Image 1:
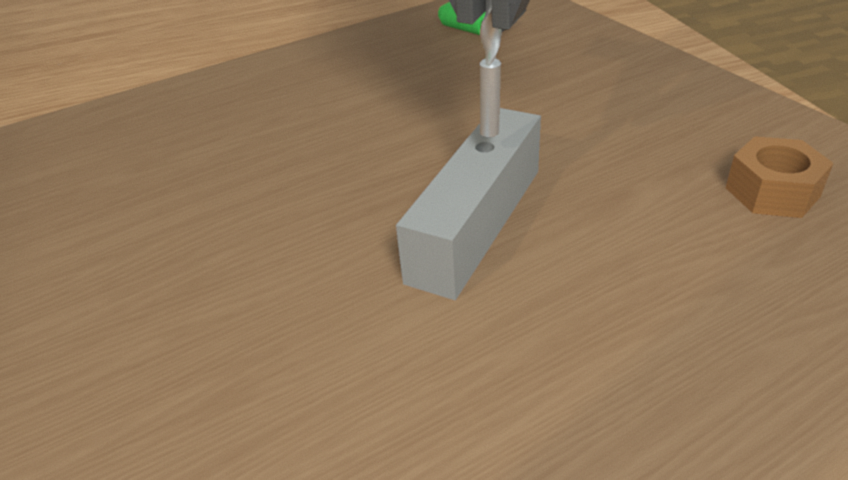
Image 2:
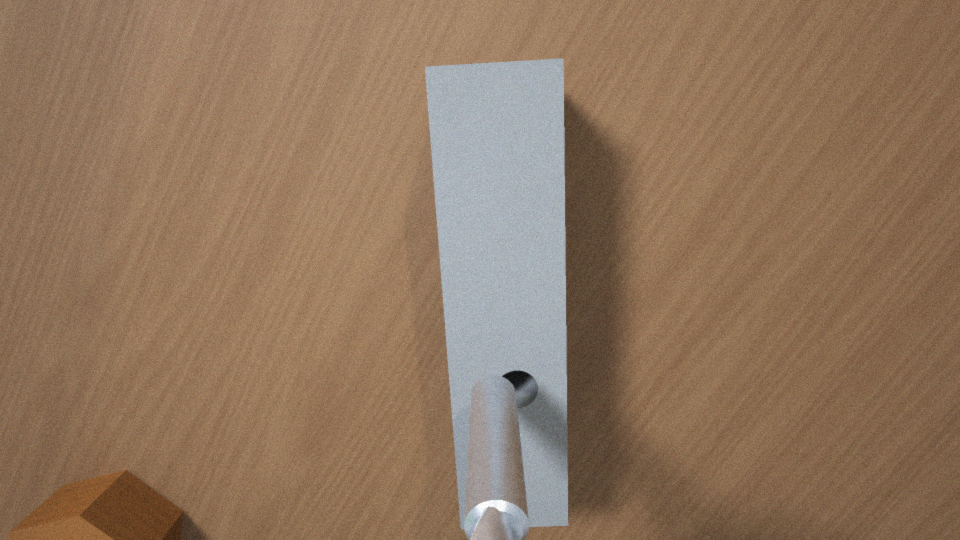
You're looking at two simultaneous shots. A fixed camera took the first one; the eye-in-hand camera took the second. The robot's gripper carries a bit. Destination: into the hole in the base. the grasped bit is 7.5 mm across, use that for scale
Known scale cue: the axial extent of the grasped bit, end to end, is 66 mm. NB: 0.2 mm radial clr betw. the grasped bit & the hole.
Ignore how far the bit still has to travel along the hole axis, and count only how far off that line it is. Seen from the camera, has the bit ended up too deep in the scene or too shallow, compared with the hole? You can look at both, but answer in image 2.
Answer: Too shallow
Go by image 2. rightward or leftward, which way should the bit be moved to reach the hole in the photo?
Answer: rightward
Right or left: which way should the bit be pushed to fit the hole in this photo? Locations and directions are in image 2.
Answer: It should be pushed to the right.
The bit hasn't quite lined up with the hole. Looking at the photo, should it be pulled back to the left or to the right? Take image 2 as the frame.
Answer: It should be pulled back to the right.
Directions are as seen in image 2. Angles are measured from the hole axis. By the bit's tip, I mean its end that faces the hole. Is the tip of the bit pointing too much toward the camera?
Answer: Yes
